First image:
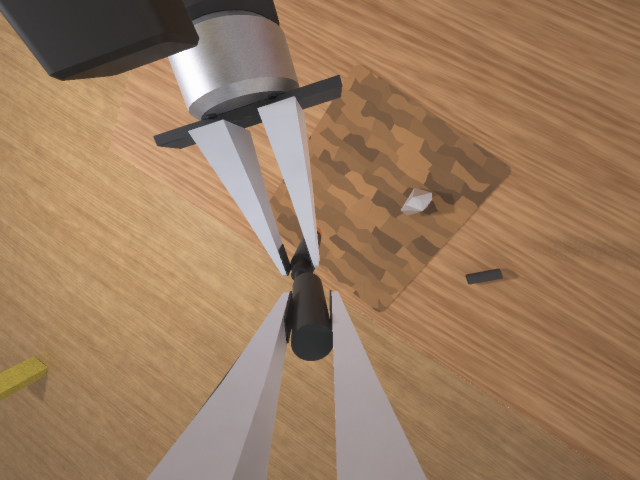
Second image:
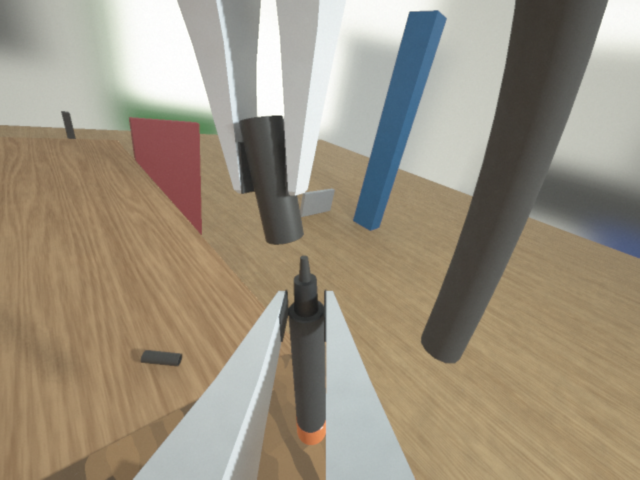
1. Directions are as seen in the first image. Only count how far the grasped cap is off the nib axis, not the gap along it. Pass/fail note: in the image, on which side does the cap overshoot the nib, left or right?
Right
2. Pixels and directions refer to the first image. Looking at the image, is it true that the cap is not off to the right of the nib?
No
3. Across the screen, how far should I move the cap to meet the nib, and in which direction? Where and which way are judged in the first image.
6.2 mm to the left
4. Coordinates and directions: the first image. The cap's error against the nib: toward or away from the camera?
Toward
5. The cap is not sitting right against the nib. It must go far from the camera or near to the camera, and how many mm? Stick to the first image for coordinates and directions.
Far from the camera, by 4.0 mm.
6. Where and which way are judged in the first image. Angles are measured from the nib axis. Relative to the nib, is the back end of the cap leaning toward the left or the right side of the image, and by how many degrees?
Toward the right side, 8 degrees
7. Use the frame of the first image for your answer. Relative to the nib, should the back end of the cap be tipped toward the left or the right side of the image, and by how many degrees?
Toward the left side, 8 degrees
